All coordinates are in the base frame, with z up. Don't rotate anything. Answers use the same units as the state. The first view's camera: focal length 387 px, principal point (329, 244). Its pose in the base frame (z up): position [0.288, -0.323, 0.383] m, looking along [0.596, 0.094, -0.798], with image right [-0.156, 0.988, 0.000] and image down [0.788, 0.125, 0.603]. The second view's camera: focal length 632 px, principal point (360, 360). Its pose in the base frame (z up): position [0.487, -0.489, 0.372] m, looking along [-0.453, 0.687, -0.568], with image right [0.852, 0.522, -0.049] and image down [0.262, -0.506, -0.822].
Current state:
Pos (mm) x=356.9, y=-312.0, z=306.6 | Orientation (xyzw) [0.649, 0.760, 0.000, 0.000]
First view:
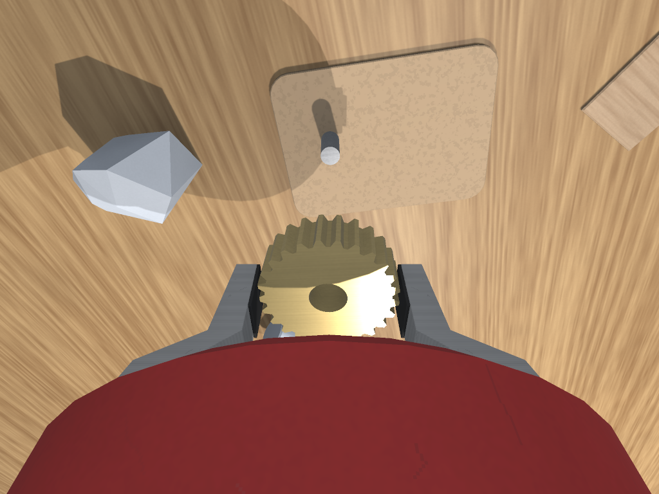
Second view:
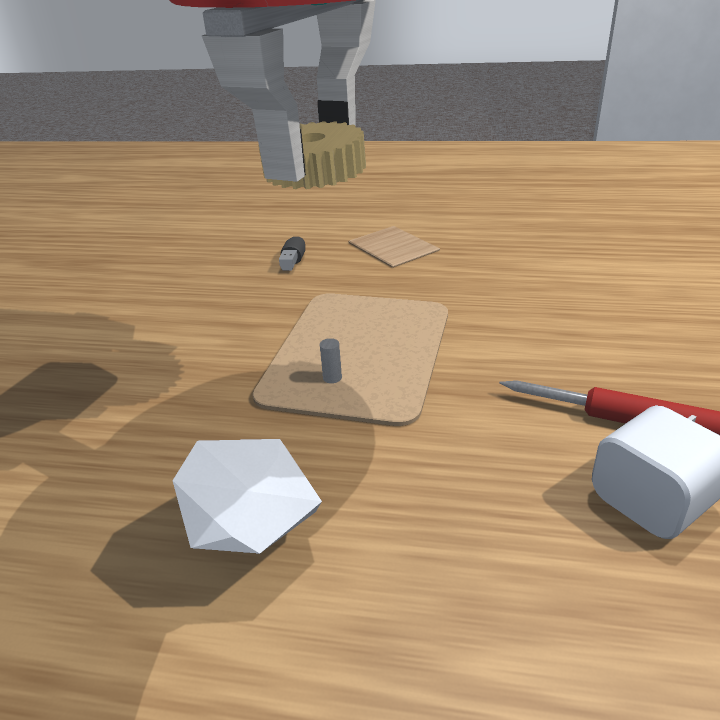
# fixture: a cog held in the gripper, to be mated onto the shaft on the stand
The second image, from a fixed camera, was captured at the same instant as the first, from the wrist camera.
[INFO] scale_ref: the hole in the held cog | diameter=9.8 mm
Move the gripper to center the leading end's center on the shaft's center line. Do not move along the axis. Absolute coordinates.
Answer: x=356.1, y=-311.8, z=306.6
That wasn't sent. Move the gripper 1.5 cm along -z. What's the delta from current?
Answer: x=0.0, y=0.0, z=-15.0
